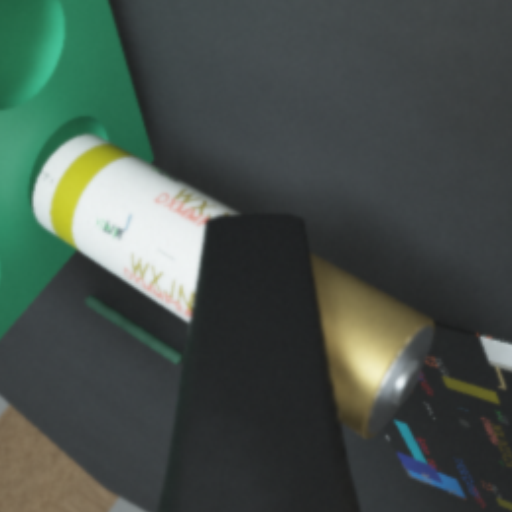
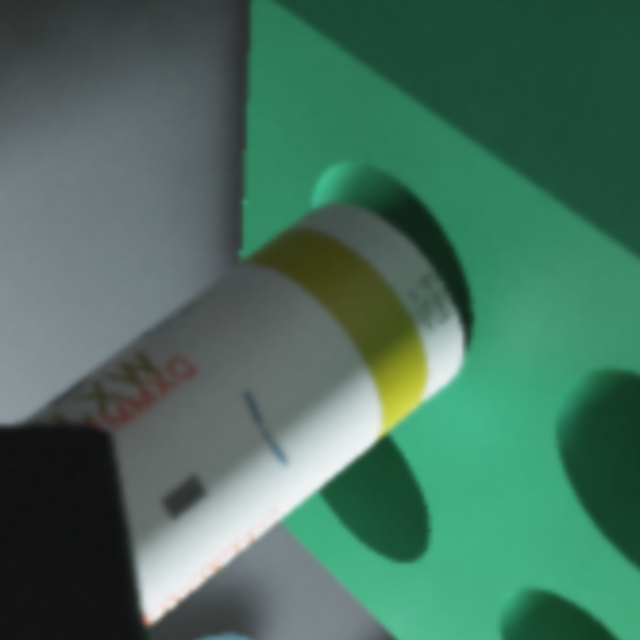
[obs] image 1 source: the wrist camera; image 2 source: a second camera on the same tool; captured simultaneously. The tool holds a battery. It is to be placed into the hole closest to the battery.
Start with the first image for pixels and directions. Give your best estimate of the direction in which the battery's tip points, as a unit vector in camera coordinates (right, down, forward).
[-0.78, -0.41, 0.47]

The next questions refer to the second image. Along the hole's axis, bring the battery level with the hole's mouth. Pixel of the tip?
(403, 279)

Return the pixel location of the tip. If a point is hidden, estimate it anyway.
(380, 293)

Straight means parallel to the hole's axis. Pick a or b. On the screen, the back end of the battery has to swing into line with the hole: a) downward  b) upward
b

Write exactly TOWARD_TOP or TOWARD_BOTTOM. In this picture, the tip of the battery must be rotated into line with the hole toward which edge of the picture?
TOWARD_BOTTOM

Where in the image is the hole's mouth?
(388, 268)

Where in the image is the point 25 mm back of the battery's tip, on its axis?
(161, 462)

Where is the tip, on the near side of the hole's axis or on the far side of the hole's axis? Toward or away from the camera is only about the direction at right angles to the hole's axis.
near side

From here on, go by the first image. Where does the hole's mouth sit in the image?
(70, 169)

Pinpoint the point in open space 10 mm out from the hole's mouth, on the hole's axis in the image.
(114, 191)

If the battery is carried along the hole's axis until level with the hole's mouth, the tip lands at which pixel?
(63, 177)

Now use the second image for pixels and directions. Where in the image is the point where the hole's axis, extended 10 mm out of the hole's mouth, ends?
(298, 320)

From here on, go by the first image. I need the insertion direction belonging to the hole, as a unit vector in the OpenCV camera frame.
[-0.85, -0.38, 0.37]

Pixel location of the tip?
(74, 182)
